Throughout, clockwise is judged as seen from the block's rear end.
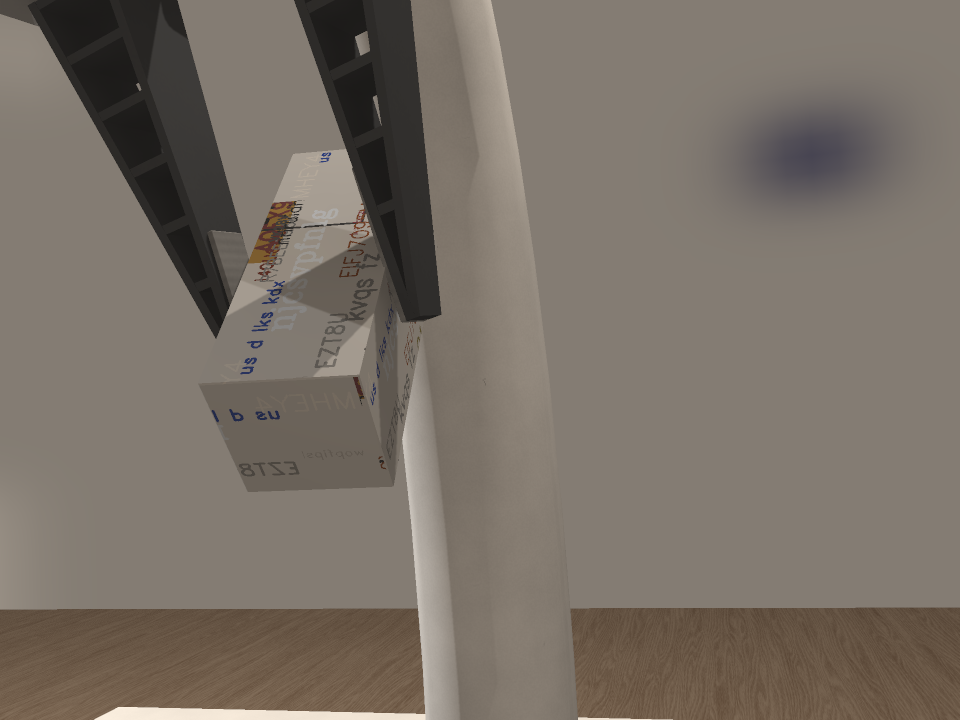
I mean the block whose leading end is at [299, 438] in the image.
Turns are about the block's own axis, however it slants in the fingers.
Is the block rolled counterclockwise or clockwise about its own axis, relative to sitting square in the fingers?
counterclockwise
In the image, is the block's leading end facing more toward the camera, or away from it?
toward
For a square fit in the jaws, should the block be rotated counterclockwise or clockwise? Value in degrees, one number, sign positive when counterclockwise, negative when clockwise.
-19
